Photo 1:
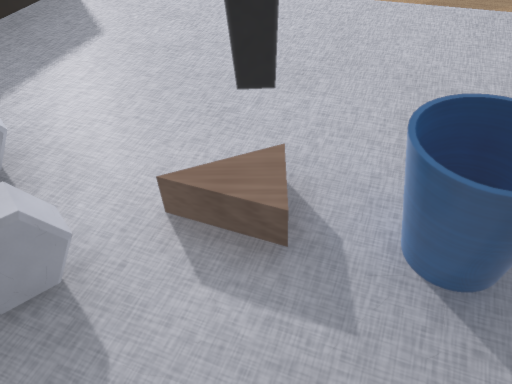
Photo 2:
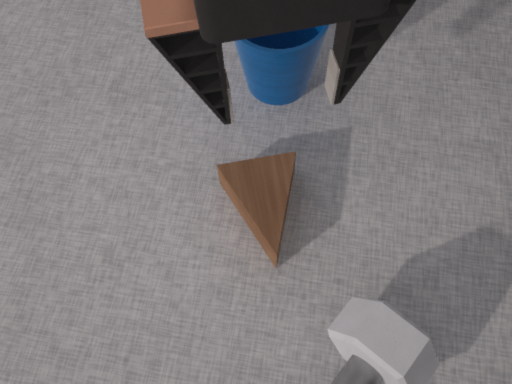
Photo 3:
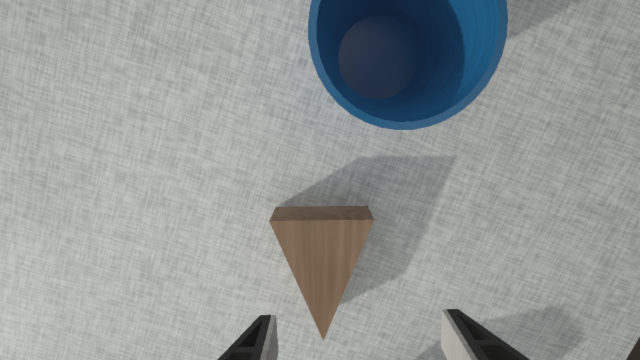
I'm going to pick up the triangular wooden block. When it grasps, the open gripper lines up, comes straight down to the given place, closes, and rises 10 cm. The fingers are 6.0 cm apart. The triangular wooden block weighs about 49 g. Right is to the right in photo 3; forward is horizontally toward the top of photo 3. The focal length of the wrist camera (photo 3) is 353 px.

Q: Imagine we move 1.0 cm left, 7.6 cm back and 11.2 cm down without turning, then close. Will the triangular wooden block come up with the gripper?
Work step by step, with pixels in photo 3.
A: Open fingertips: [285, 331] and [368, 328]
Their height above the table: 0.6 cm
Way in: clear.
Between the pads: nothing. They close 0.2 cm to the side of it.
Answer: No
